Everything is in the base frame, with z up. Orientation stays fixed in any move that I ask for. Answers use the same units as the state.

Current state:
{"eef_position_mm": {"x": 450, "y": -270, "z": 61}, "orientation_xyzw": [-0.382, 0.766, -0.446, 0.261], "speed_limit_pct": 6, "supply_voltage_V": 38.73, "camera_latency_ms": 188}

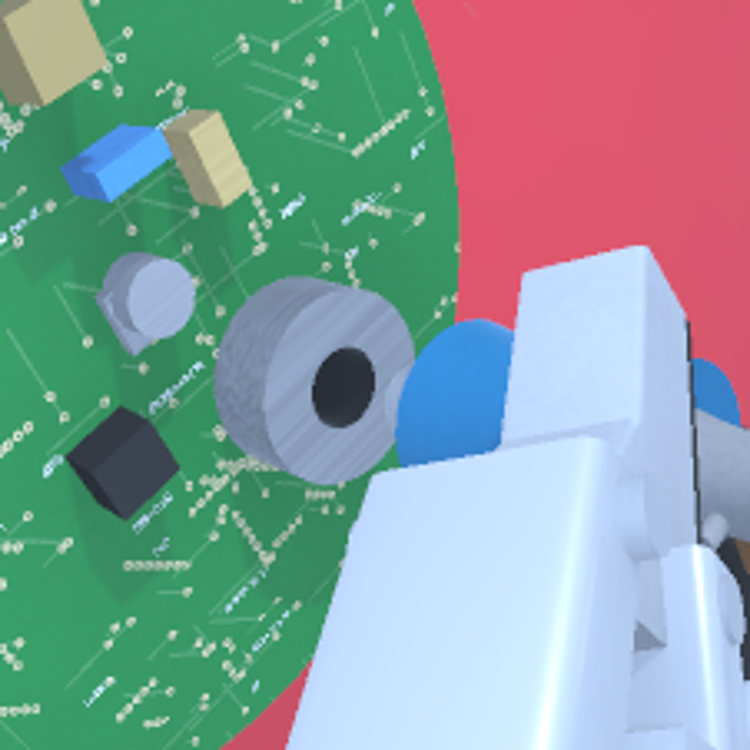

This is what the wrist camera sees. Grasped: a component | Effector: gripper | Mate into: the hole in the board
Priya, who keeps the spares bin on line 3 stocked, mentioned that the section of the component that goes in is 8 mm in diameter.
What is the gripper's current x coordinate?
450 mm

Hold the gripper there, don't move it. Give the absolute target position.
{"x": 450, "y": -270, "z": 61}

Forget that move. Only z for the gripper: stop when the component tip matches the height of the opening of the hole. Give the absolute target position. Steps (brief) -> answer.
Now at {"x": 450, "y": -270, "z": 61}
Move by {"x": 0, "y": 0, "z": -11}
x: 450 + 0 = 450
y: -270 + 0 = -270
z: 61 - 11 = 50
Final answer: {"x": 450, "y": -270, "z": 50}

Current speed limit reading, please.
6%
